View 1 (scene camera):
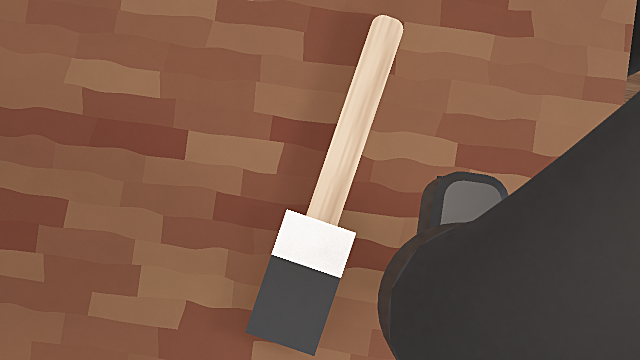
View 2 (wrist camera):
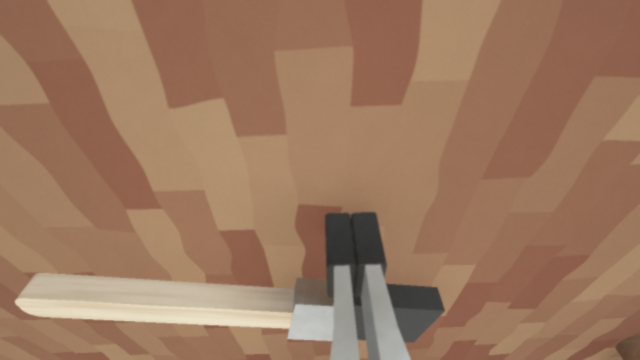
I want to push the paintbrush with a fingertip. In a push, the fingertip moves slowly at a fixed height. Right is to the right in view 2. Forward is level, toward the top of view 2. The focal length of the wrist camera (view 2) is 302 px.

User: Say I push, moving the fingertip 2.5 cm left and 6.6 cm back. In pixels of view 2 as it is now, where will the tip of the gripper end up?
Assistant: [291, 311]

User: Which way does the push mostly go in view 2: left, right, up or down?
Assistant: down

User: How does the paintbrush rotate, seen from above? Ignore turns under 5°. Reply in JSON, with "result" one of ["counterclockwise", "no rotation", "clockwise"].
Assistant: {"result": "clockwise"}

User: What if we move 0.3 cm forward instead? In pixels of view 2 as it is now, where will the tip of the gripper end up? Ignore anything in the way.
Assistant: [350, 224]

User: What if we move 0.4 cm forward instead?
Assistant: [350, 222]
